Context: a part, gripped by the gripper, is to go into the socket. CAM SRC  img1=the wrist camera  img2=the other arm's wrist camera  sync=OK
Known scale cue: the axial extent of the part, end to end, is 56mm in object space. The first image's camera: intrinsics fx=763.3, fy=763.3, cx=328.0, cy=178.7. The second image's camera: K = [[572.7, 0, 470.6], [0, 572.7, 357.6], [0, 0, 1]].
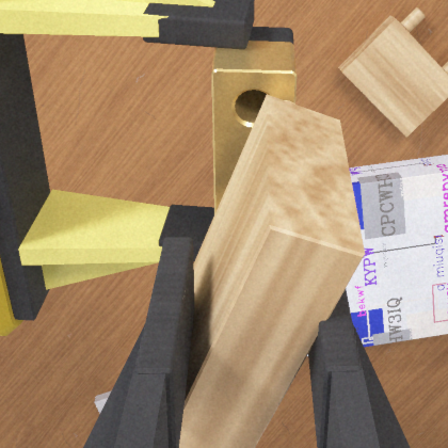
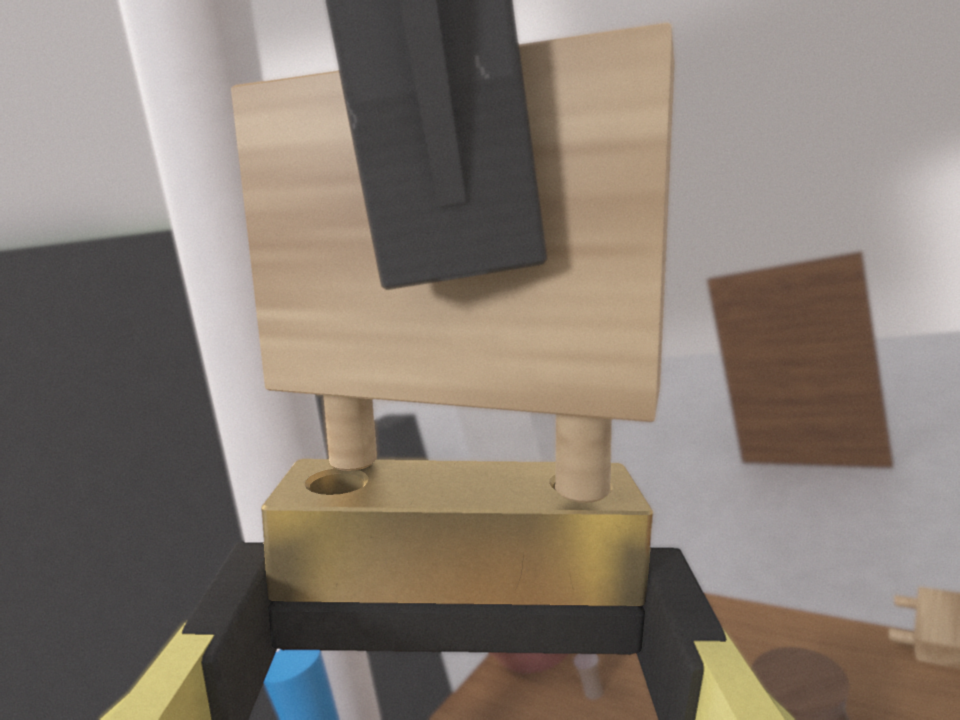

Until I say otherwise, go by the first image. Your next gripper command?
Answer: Swing the part's back end 2 degrees further from the camera, pivoting on its leading end. Turn it 20 degrees anticlockwise, as seen from its back end. Then guide it straight in.

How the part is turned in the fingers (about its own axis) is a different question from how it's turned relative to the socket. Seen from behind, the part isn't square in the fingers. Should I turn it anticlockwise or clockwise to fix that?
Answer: anticlockwise
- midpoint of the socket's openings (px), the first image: (252, 179)
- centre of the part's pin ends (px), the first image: (252, 183)
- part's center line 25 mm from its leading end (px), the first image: (251, 251)
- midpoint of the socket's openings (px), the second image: (458, 482)
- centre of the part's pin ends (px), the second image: (459, 476)
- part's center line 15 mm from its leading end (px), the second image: (456, 380)
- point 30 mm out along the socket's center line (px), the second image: (459, 283)
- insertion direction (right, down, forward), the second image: [-0.01, 0.98, 0.22]
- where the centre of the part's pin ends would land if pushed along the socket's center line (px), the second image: (459, 482)
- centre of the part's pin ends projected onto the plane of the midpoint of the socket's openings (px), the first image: (252, 180)

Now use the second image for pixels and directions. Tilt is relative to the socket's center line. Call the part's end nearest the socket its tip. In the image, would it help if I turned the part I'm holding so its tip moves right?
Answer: No
